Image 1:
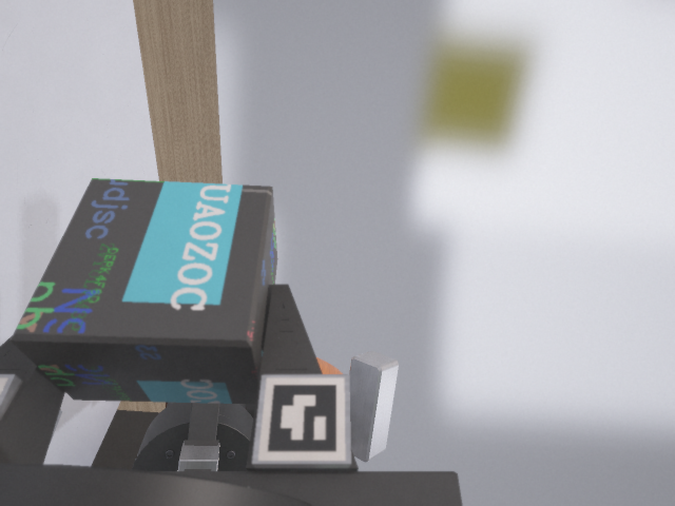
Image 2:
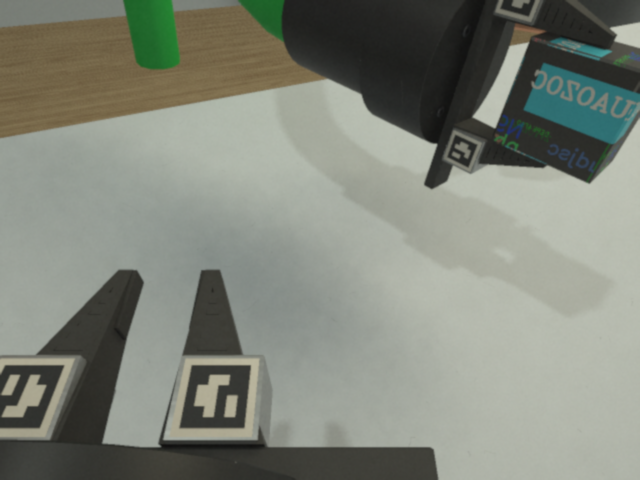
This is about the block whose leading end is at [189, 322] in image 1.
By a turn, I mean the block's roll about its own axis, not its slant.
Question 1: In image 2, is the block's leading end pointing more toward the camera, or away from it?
Toward
